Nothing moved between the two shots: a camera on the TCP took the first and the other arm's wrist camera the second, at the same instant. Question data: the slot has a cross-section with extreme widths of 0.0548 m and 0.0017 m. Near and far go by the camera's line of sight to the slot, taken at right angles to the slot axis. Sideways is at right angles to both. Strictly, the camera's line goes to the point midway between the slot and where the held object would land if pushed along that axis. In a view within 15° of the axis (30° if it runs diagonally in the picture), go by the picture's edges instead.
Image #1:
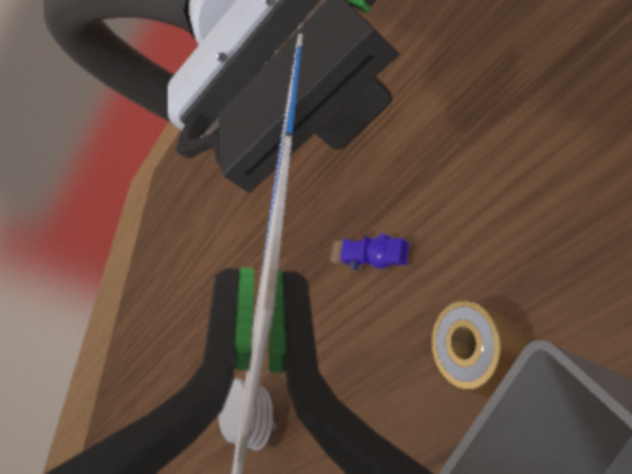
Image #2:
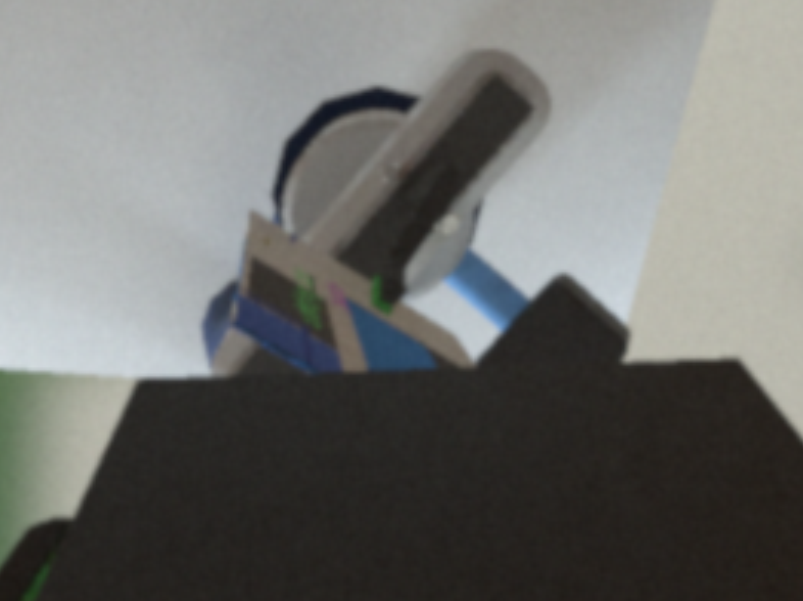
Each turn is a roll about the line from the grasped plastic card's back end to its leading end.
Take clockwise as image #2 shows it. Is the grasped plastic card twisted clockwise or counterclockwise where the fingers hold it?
counterclockwise
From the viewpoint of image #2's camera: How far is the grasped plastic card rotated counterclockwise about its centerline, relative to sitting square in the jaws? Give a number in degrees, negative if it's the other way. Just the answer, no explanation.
6.4
